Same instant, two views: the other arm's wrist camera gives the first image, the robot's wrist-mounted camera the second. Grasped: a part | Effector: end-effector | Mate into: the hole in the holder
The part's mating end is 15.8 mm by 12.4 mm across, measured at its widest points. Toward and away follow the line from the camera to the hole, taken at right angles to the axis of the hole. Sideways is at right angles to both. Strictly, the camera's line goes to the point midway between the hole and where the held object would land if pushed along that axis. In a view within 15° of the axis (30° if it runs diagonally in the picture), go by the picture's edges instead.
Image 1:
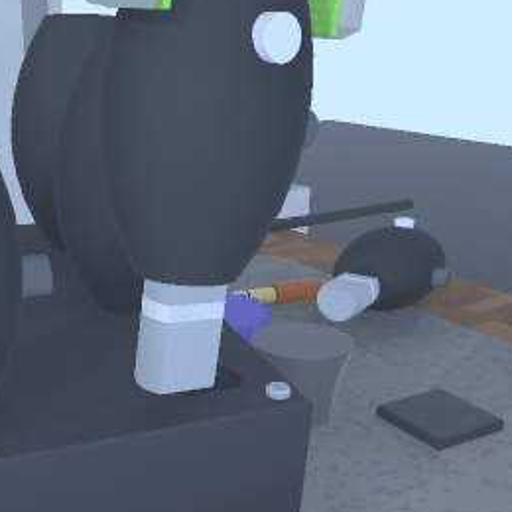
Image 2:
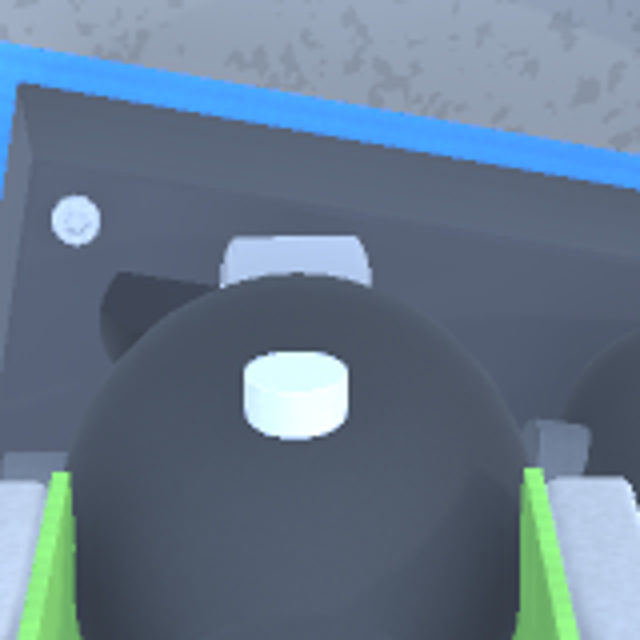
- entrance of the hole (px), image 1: (206, 381)
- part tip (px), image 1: (174, 382)
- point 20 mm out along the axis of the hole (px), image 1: (212, 295)
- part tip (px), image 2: (295, 275)
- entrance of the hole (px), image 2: (171, 321)
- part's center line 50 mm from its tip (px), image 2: (296, 489)
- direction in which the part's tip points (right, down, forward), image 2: [0.02, -0.57, 0.82]
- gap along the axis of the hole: 6 mm
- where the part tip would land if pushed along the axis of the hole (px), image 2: (286, 259)
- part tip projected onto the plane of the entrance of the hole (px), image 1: (172, 410)

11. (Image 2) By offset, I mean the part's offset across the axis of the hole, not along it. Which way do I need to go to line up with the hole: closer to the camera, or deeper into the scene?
Deeper into the scene.

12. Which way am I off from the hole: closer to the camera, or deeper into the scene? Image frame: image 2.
Closer to the camera.

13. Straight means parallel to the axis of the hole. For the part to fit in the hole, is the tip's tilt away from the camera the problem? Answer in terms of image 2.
No

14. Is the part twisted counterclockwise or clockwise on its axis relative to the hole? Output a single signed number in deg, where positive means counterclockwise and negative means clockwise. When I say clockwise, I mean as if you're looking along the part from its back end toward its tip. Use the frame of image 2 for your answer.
12.5

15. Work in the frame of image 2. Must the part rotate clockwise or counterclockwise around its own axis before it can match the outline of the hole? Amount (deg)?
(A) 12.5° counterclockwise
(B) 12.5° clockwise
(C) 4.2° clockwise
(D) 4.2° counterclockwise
B

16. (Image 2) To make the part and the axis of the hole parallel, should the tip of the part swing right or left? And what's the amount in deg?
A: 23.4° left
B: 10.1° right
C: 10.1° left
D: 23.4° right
C

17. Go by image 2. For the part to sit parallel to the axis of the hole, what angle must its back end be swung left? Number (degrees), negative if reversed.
-10.1

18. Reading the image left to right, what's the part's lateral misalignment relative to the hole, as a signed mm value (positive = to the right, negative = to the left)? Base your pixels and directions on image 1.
-7 mm

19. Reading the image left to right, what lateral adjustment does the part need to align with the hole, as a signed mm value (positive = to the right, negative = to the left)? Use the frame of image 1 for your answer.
+7 mm
